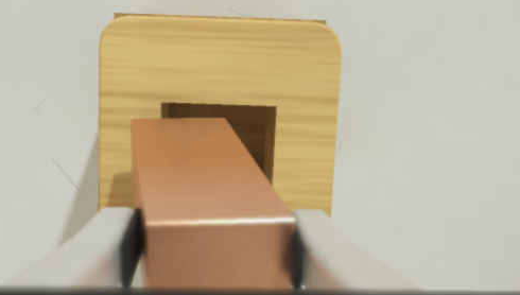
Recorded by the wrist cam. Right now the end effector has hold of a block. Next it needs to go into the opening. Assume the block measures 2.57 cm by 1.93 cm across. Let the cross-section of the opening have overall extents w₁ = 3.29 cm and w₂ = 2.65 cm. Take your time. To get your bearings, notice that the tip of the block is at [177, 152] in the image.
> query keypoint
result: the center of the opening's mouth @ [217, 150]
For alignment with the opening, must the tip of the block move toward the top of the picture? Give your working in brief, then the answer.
Leading end at [177, 152], opening at [217, 150]
Gap along the axis ≈ 8.7 mm
Pushed straight in, it lands at [179, 147]
Its miss has a component of 2.6 px toward the top of the picture
Scale that way ≈ 3.45 px/mm
Offset = 2.6 / 3.45 = 0.8 mm
=> No
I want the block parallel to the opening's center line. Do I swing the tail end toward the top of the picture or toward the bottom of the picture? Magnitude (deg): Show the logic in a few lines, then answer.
Leading end at [177, 152]
50 mm back along its center line: [197, 208]
If it were straight, that would be at [167, 186]
The difference has a component of 22.8 px toward the bottom of the picture
At about 4.53 px/mm, that's 22.8 / 4.53 = 5.0 mm
Its tail end leans asin(5.0 / 50) = 6° that way, so its leading end points toward the top of the picture
=> Up, 6°
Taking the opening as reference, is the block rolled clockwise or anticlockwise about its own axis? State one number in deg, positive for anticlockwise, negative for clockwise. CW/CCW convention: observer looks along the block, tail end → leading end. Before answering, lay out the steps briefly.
Across its leading end, its midline runs from [131, 153] to [223, 151]
Matched to the opening, that would run from [131, 151] to [223, 152]
So it's rolled about 2° anticlockwise
=> 2
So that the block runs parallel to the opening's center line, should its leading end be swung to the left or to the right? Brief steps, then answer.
Leading end at [177, 152]
50 mm back along its center line: [197, 208]
If it were straight, that would be at [167, 186]
The difference has a component of 29.8 px to the right
At about 4.62 px/mm, that's 29.8 / 4.62 = 6.5 mm
Its tail end leans asin(6.5 / 50) = 7° that way, so its leading end points to the left
=> Right
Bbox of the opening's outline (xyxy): [158, 102, 276, 197]
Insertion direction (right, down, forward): [0.01, -0.21, 0.98]
